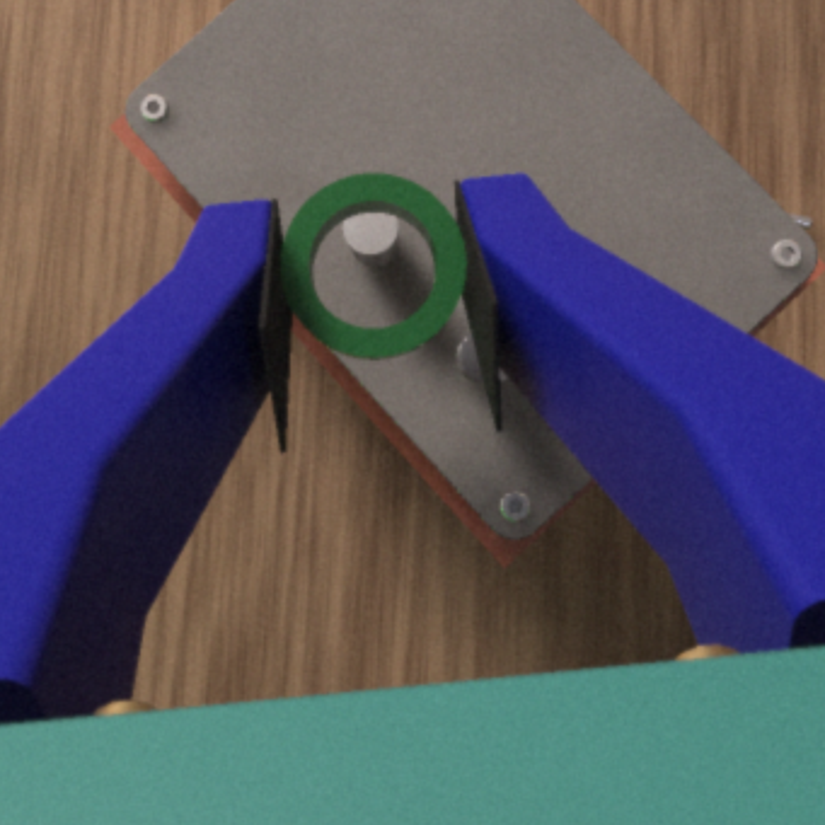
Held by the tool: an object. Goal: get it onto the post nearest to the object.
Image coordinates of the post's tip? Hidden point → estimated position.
(370, 227)
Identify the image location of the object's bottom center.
(373, 272)
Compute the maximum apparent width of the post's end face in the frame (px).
55
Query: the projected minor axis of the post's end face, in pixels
54
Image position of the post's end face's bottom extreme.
(370, 254)
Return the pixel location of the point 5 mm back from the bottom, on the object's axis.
(373, 267)
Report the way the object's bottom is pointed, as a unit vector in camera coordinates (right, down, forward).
[0.03, 0.14, 0.99]
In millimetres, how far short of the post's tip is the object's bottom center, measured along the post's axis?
Hard to tell when looking along the axis: probably 14 to 30 mm. A side view would help.
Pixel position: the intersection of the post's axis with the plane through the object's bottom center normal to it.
(364, 206)
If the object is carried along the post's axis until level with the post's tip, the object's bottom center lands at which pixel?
(379, 284)
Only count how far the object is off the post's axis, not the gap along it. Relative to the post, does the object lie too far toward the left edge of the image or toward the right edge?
It lies too far toward the right edge.
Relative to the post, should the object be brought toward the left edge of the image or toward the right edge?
It should be brought toward the left edge.
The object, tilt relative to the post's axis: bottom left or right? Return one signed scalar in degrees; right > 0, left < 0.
-2
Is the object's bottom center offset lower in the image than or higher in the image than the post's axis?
lower
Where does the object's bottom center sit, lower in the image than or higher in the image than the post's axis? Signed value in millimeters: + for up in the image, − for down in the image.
-9.0
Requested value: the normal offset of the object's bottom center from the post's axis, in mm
9.1
